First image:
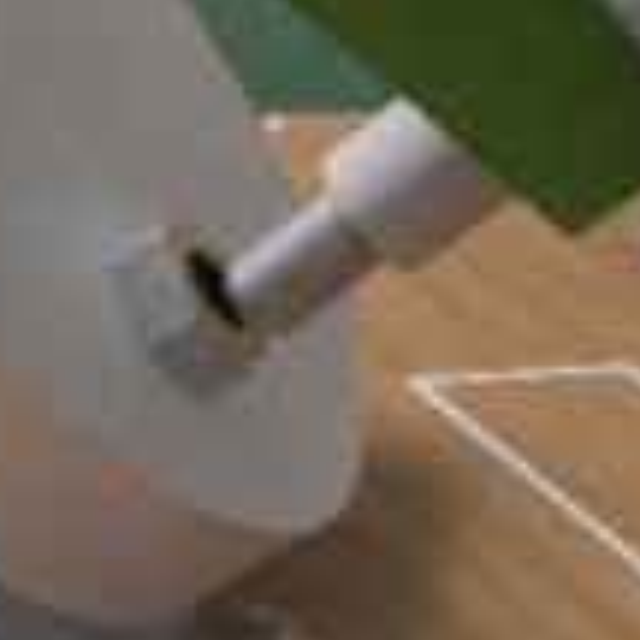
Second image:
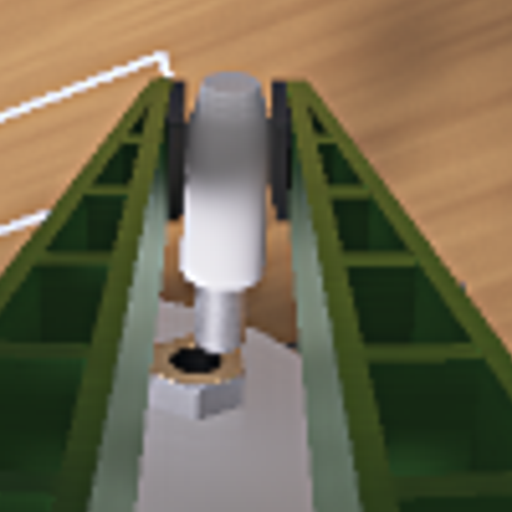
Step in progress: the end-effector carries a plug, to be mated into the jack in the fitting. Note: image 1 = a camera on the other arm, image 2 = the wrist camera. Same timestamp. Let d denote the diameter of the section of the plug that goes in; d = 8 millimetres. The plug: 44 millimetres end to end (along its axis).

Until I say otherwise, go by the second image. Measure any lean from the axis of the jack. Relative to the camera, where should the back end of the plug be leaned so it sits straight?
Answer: Away from the camera
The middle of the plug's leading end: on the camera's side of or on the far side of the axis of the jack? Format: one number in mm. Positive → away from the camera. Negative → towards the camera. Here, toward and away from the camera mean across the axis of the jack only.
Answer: +1.2
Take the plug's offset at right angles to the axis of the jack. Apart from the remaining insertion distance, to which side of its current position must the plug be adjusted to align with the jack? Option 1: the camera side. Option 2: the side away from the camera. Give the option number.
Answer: 1
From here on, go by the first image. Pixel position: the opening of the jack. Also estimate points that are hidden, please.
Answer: (216, 290)
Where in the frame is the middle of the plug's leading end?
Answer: (250, 307)
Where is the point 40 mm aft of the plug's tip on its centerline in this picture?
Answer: (614, 27)
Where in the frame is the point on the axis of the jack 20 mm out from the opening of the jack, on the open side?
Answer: (400, 167)
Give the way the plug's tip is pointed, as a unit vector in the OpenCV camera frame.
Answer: [-0.68, 0.54, 0.49]
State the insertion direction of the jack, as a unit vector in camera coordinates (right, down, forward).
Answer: [-0.74, 0.49, 0.46]
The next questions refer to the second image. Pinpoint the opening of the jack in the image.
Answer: (196, 360)
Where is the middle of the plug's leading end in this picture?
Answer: (219, 343)
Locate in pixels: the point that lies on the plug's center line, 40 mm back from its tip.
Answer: (230, 110)
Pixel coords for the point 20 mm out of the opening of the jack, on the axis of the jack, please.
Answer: (201, 246)
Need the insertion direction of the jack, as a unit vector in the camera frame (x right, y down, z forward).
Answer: [-0.03, 0.97, 0.26]
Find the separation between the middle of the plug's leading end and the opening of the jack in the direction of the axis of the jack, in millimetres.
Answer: 2.6 mm
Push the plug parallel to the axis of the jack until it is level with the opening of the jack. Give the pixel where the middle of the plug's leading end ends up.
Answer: (219, 357)
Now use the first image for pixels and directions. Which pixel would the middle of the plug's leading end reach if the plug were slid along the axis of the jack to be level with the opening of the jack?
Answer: (226, 322)
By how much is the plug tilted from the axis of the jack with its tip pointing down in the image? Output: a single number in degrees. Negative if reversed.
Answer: +4
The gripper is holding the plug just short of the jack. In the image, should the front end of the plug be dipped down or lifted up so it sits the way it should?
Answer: up
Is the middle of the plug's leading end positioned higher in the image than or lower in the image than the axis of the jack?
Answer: lower
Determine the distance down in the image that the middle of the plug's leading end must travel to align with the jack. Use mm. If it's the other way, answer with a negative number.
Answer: -2.9
